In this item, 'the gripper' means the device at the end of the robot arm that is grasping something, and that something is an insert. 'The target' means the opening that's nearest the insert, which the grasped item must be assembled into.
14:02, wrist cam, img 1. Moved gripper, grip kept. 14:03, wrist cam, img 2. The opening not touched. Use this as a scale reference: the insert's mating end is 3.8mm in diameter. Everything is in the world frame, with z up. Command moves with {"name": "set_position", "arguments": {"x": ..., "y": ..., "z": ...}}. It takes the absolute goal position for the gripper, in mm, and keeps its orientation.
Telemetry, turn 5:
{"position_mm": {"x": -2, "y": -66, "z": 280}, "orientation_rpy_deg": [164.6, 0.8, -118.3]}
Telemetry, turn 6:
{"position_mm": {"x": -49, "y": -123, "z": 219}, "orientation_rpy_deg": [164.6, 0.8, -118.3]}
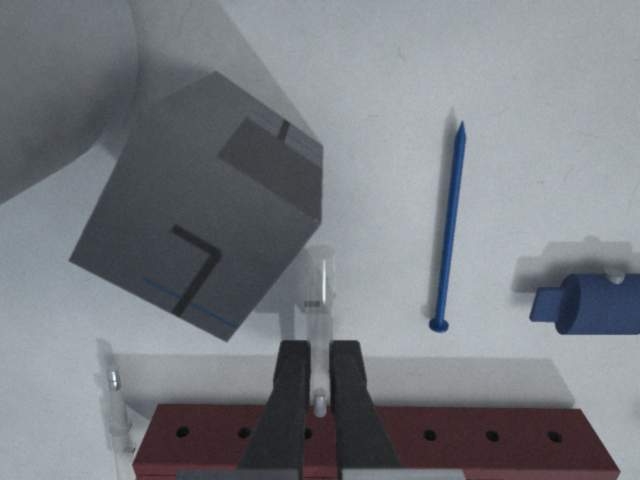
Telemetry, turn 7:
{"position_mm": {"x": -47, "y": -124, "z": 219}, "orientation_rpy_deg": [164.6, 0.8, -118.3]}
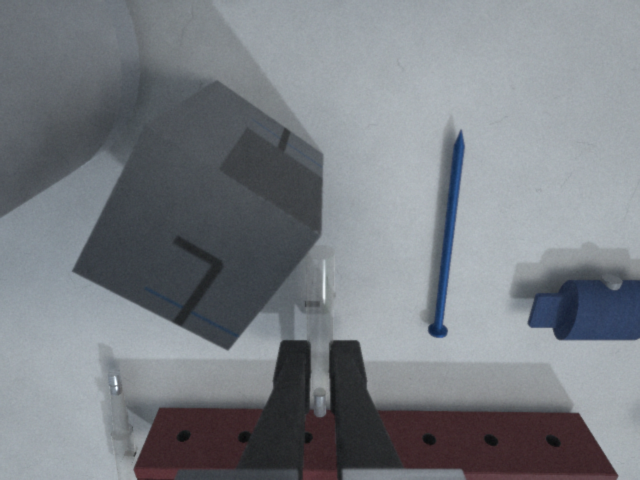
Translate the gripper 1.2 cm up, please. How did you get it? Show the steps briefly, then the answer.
Now at {"x": -47, "y": -124, "z": 219}
Move by {"x": 0, "y": 0, "z": 12}
x: -47 + 0 = -47
y: -124 + 0 = -124
z: 219 + 12 = 231
So: {"name": "set_position", "arguments": {"x": -47, "y": -124, "z": 231}}
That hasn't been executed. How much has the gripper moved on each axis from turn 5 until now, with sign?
{"x": -45, "y": -58, "z": -61}
